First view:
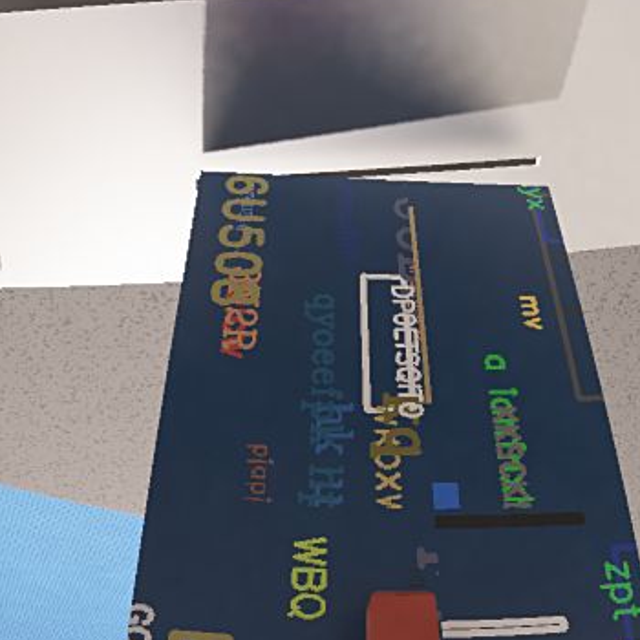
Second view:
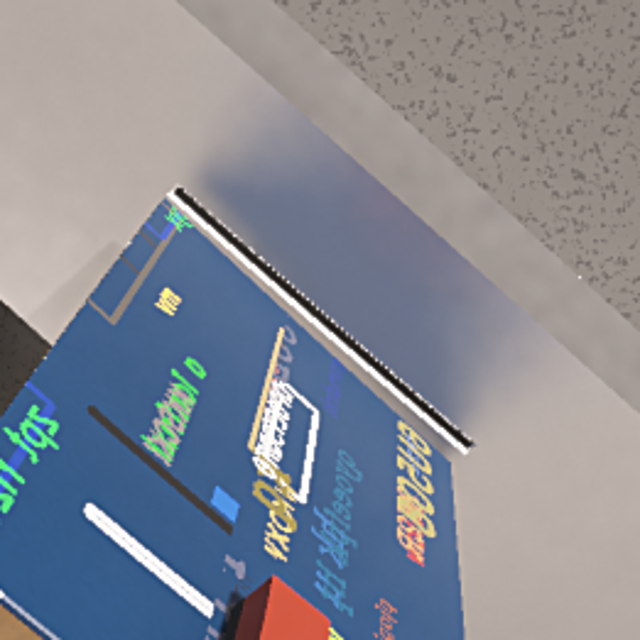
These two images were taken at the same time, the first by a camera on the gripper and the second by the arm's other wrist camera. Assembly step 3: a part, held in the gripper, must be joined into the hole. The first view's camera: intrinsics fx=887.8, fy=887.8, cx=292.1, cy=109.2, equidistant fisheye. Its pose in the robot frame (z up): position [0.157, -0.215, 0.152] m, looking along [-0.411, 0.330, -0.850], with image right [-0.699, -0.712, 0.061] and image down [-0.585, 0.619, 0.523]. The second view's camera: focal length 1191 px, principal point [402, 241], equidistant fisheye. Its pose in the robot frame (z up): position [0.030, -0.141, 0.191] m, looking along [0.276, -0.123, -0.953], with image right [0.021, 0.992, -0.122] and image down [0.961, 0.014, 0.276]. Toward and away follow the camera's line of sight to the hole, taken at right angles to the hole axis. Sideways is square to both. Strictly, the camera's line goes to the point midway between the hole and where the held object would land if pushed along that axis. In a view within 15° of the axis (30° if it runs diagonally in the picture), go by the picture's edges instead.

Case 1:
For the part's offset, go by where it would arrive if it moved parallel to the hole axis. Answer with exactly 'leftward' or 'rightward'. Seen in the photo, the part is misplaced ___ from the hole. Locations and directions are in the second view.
leftward
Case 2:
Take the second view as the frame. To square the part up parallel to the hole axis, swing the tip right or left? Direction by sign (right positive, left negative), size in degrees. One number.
6
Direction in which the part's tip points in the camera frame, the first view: [0.03, -0.59, 0.81]
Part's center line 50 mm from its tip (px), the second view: [272, 523]
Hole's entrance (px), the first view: [371, 174]
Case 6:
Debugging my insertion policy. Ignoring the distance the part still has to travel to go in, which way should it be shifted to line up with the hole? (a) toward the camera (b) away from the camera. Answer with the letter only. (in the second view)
a
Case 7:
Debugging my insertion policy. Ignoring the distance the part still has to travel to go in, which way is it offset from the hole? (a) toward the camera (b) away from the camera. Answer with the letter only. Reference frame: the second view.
b
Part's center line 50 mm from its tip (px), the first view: [392, 466]
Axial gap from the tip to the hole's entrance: 4 mm
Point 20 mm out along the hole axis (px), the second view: [293, 377]
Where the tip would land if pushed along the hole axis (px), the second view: [314, 327]
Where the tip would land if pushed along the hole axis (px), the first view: [374, 166]
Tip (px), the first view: [377, 180]
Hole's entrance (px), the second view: [323, 322]
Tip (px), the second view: [309, 336]
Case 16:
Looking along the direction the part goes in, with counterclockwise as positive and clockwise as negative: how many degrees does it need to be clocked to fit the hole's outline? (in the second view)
4°
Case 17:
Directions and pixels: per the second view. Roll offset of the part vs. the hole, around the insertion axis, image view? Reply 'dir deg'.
cw 4
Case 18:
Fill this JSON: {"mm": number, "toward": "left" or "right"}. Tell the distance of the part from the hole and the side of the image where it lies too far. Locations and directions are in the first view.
{"mm": 1, "toward": "right"}
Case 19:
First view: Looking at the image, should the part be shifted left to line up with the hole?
Yes
